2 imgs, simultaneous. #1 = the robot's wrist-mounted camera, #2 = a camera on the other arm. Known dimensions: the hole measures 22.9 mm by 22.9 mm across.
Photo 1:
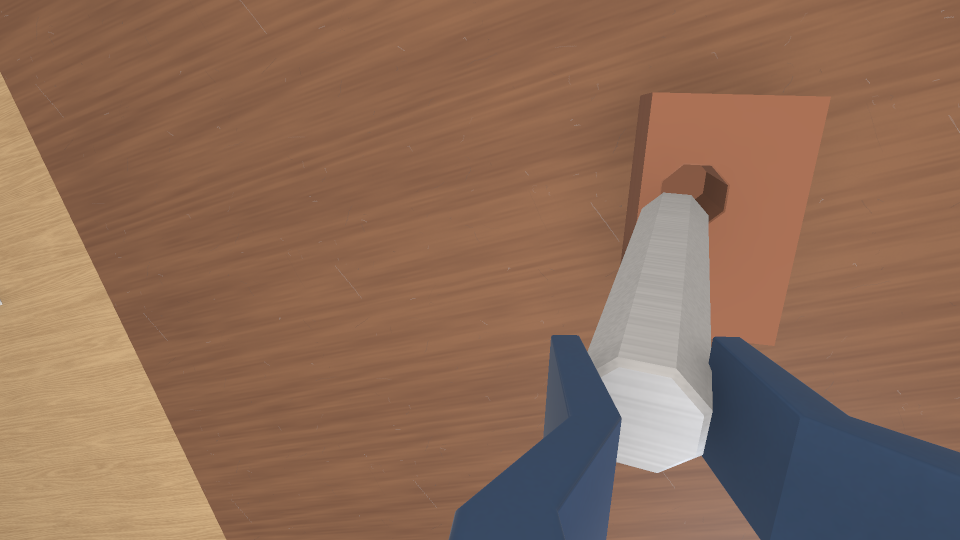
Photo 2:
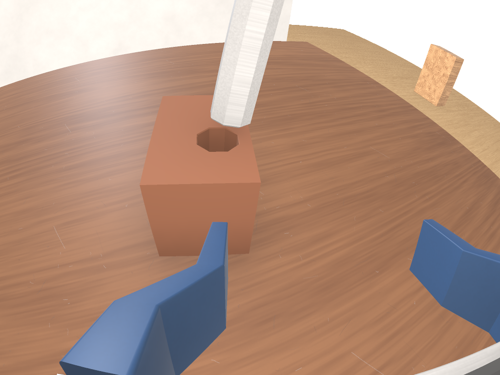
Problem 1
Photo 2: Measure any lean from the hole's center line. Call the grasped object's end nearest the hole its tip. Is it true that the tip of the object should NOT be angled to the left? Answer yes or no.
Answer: yes
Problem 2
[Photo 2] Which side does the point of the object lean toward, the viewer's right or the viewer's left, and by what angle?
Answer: The viewer's left, 9°
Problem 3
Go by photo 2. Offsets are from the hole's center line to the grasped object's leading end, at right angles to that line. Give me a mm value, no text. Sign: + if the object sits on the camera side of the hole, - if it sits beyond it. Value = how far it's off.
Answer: -9.5
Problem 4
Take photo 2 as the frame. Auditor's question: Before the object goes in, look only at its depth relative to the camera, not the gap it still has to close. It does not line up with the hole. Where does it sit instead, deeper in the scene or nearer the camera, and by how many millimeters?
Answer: Deeper in the scene, 9.5 mm
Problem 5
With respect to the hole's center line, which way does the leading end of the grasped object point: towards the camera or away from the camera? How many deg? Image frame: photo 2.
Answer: 6° towards
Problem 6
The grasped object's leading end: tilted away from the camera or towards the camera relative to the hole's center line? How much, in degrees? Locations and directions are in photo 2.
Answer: 6° towards
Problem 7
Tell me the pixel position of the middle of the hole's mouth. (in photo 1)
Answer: (693, 196)
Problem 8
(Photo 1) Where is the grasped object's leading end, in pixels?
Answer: (672, 223)
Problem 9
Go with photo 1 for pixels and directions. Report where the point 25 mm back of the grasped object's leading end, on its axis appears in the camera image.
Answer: (668, 245)
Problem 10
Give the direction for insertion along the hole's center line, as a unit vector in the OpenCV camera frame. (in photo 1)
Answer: [0.22, -0.30, 0.93]
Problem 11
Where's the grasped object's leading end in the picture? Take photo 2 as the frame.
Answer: (229, 119)
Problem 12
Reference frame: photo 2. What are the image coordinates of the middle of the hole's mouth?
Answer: (217, 138)
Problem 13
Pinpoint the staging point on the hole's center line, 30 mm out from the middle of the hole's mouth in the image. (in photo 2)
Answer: (219, 90)
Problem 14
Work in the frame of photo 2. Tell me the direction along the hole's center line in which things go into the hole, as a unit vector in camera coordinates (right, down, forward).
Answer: [-0.09, 0.71, 0.70]
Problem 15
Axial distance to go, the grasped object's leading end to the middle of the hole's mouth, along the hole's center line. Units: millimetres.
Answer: 7.7 mm
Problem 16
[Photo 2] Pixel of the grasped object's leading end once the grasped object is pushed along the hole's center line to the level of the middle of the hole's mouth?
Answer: (229, 130)
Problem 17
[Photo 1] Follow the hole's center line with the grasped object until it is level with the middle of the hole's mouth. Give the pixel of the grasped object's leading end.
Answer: (670, 218)
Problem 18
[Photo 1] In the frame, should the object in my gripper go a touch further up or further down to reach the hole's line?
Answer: up
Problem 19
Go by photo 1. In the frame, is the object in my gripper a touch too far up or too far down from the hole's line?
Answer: down
